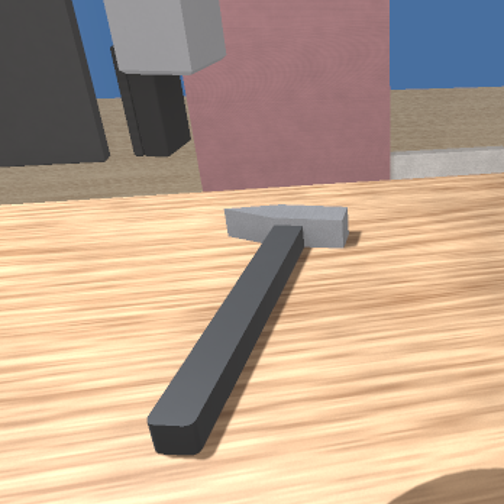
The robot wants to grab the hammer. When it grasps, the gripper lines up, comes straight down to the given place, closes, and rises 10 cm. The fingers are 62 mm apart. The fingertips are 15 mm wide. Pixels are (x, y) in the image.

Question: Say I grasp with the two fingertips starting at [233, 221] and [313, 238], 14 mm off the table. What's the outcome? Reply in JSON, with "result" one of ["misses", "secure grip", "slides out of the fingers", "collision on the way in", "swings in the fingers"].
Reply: {"result": "collision on the way in"}
